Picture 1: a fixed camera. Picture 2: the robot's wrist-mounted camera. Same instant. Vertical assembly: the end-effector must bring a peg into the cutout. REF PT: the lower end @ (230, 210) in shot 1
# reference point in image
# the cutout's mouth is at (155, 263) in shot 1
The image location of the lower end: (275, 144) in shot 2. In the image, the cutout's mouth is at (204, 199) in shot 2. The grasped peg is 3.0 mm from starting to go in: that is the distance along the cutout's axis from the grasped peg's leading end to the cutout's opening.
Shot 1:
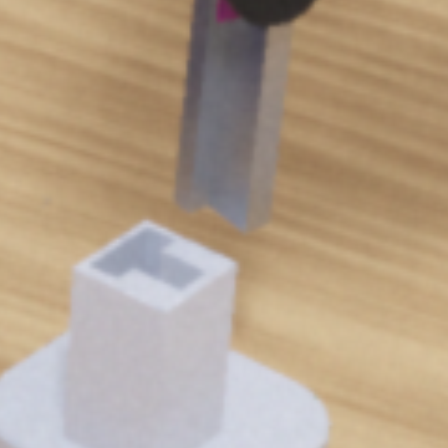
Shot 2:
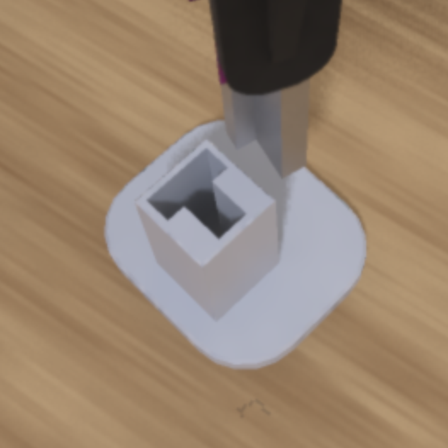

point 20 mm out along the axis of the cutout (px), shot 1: (165, 141)
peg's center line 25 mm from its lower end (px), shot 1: (247, 60)
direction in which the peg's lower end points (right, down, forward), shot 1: [-0.12, 0.88, 0.45]
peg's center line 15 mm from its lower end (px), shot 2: (274, 101)
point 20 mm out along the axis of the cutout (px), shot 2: (192, 144)
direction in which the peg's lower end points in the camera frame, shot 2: [0.00, 0.41, 0.91]
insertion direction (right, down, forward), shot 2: [0.02, 0.43, 0.90]
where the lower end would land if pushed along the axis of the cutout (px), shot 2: (276, 153)
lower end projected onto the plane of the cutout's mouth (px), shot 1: (229, 228)
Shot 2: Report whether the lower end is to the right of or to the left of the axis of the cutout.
right
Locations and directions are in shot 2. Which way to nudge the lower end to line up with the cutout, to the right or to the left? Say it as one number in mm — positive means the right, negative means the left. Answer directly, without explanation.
-12.7
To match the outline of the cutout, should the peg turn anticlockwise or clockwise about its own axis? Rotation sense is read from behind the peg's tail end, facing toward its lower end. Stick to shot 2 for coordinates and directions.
anticlockwise
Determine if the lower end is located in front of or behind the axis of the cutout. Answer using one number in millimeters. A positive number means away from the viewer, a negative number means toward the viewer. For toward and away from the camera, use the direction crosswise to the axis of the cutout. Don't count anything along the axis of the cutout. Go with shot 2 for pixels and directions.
6.7
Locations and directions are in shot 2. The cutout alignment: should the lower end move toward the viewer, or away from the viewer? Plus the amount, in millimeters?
toward, 6.7 mm
